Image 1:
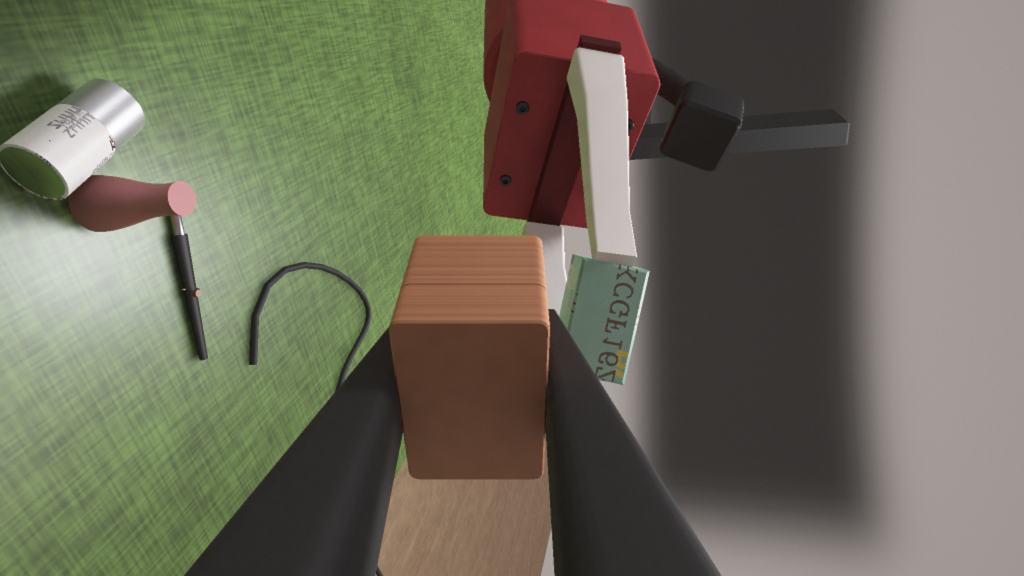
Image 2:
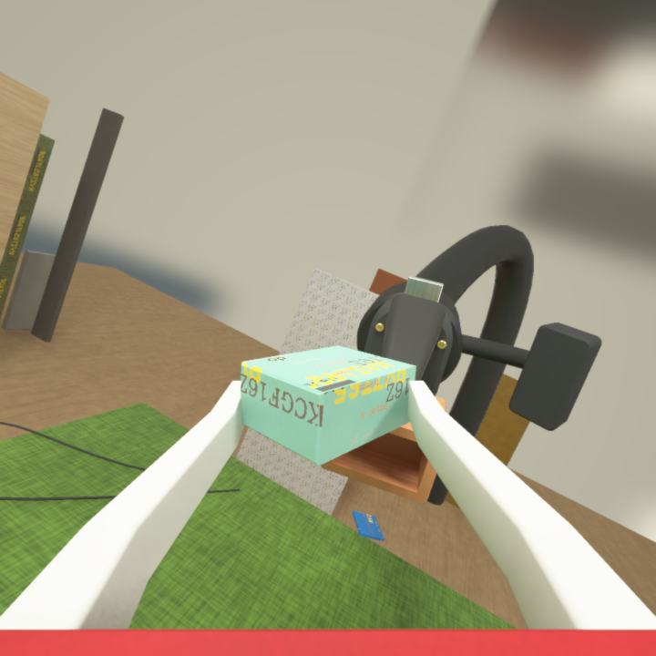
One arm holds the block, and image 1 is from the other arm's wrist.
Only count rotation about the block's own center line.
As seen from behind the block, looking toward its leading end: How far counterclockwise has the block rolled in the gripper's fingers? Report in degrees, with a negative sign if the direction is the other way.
-5.6
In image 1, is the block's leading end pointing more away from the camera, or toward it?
Toward
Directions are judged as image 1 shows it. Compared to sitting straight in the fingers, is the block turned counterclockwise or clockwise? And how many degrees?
Counterclockwise, 5.6 deg
